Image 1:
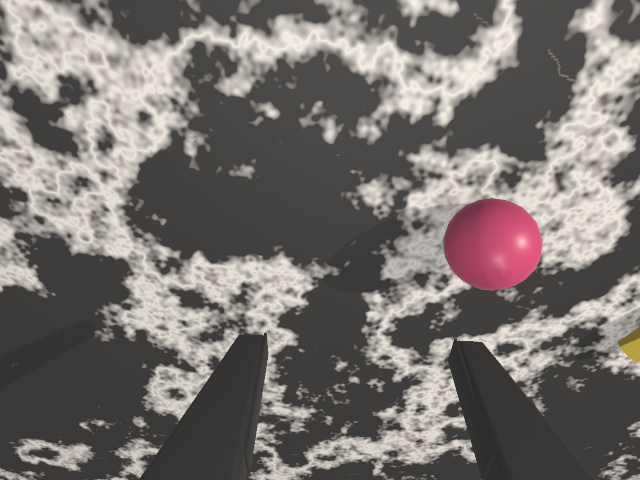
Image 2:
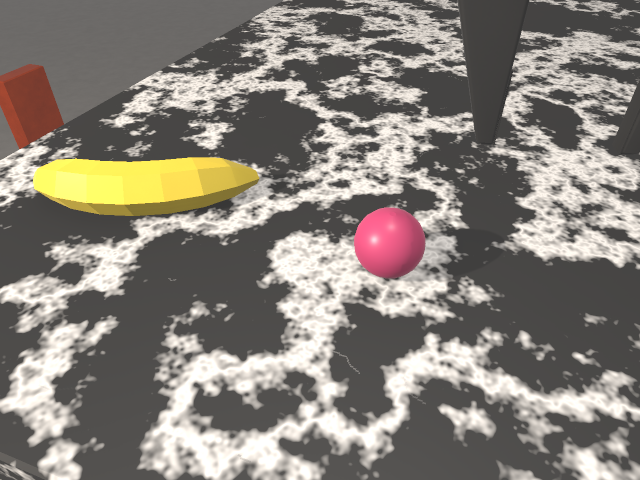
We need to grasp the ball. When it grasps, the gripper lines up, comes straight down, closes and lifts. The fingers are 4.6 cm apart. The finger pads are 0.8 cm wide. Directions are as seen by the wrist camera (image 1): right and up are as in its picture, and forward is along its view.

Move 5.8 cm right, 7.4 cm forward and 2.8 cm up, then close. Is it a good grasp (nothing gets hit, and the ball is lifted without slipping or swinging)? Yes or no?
Yes

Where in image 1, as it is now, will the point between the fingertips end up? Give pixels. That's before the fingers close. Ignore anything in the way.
(477, 237)

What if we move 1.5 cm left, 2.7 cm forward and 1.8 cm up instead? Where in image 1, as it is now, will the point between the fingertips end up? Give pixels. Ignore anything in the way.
(304, 268)

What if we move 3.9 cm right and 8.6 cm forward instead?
(426, 298)

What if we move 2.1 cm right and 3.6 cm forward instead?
(410, 319)
